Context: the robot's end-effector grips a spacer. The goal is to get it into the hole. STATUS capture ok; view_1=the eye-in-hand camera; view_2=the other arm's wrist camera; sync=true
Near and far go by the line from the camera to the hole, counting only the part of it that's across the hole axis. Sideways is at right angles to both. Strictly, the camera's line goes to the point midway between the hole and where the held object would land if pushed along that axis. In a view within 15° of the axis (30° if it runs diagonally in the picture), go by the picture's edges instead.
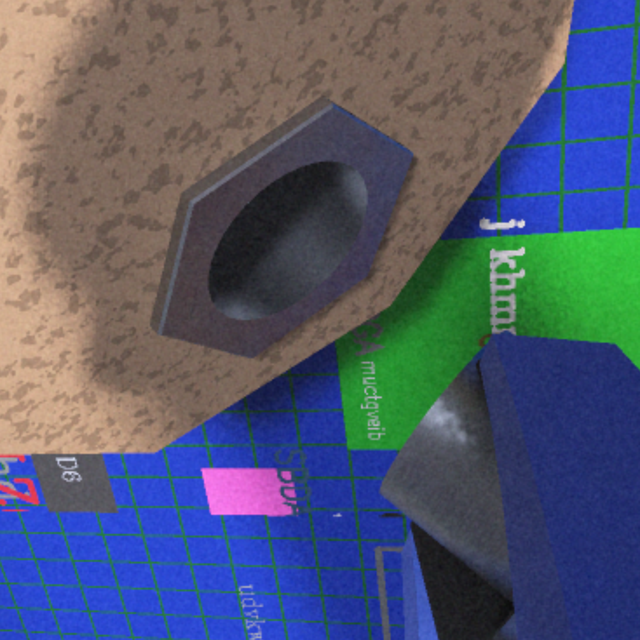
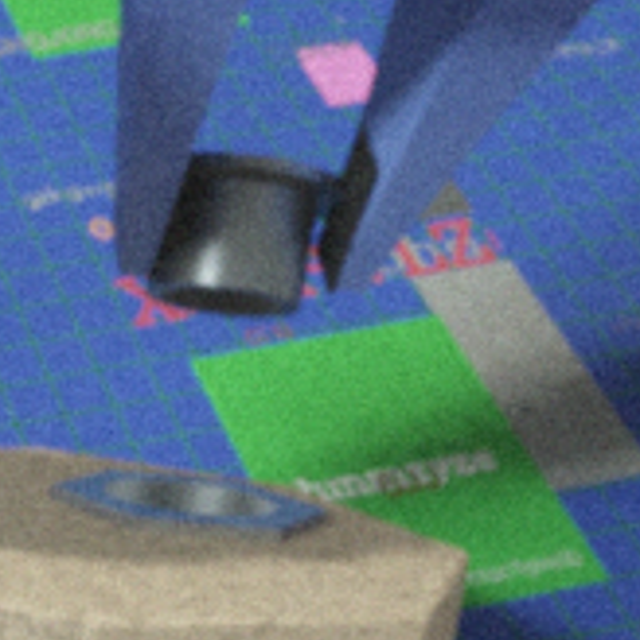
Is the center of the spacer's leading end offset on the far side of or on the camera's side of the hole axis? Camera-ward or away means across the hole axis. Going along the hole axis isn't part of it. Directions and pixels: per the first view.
Camera's side
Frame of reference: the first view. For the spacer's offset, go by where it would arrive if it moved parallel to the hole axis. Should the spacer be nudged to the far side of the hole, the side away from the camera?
Yes
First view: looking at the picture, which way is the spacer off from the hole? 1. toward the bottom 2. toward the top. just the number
1
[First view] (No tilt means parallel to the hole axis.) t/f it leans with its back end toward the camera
false
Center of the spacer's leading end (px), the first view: [444, 413]
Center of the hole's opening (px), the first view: [289, 243]
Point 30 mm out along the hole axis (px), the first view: [457, 398]
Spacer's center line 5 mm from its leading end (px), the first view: [485, 443]
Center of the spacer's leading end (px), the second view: [221, 301]
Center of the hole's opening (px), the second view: [188, 496]
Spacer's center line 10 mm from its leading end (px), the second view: [232, 236]
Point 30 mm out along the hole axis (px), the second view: [216, 306]
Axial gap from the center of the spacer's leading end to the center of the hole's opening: 31.1 mm
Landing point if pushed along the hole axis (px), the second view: [191, 501]
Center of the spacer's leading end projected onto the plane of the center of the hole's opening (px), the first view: [270, 248]
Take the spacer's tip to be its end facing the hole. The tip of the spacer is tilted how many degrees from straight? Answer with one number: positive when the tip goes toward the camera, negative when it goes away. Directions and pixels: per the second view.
+16°
